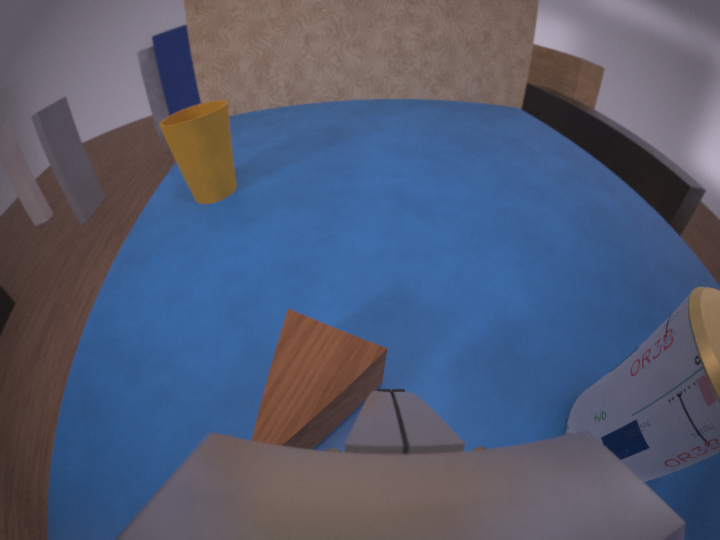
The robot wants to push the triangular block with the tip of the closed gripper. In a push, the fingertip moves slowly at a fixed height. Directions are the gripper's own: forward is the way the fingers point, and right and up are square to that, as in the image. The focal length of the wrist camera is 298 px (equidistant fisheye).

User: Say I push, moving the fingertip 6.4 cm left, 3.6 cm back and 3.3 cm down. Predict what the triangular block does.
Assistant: It slides along with almost no turn.
